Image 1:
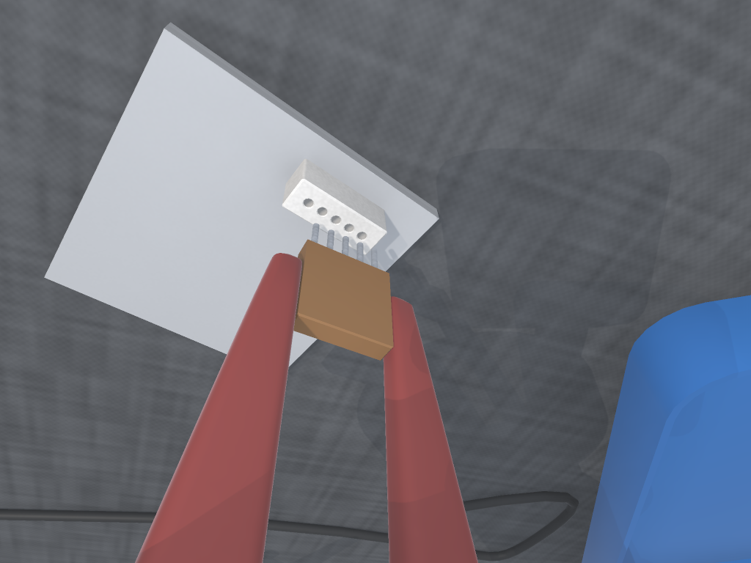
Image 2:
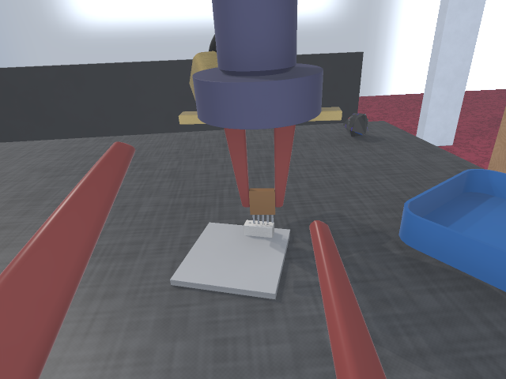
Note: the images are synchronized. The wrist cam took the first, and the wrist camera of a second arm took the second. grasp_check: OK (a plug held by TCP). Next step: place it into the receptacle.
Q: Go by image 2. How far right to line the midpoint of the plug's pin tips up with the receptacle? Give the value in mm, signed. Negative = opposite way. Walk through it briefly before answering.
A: Leading end at x=263, y=222, receptacle at x=259, y=223
Gap along the axis ≈ 2.1 mm
Pushed straight in, it lands at x=263, y=224
Its miss has a component of 4.2 px right
Scale that way ≈ 1.31 px/mm
Offset = 4.2 / 1.31 = 3.2 mm
So: -3.2
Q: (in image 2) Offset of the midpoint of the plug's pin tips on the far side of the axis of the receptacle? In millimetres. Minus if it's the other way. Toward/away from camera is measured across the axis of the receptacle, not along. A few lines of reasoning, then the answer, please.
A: Image 2: leading end at x=263, y=222, receptacle at x=259, y=223
Image 1: leading end at x=345, y=238, receptacle at x=335, y=220
Let g be the gap along the axis, d the offset away from image 2's camera, and s the offset to the right in image 2
s ≈ 3.2 mm
In image 2 it looks 0.7 mm out along the axis: 0.86 g + 0.51 d = 0.7
In image 1 it looks 3.8 mm out along the axis: 0.55 g - 0.77 d + 0.31 s = 3.8
Solving: g = 2.1 mm, d = -2.2 mm
So: -2.2
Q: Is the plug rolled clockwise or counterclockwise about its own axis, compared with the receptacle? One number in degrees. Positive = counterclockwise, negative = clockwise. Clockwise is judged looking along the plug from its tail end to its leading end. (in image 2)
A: 9
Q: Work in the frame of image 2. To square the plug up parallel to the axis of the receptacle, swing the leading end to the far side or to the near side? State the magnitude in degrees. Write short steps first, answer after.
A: If it were straight, the plug would be seen about 59° from end-on
It's seen about 56° from end-on
Its tail end leans 59 - 56 = 3° to the near side, so its leading end points to the far side
So: near side, 3°
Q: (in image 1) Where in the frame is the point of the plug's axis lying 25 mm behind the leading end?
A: x=342, y=325
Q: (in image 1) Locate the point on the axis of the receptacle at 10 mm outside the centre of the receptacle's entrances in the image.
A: x=335, y=248
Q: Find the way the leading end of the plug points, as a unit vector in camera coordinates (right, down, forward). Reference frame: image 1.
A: [-0.02, -0.68, 0.73]
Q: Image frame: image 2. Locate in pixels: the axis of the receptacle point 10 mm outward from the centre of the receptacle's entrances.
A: x=258, y=212
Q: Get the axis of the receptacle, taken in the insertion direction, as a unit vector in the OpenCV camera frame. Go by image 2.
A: [0.04, 0.91, 0.42]
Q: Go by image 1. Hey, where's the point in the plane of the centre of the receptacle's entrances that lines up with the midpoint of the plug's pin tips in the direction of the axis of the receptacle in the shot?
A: x=345, y=233
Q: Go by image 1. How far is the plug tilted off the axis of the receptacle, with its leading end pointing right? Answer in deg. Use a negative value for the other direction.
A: 2
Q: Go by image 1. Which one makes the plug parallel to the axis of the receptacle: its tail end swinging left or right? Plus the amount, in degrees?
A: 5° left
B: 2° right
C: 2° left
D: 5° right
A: B
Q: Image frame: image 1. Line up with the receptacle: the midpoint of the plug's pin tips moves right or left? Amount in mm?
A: left, 2.1 mm
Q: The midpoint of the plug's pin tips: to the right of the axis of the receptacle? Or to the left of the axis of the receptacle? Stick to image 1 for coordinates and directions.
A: right
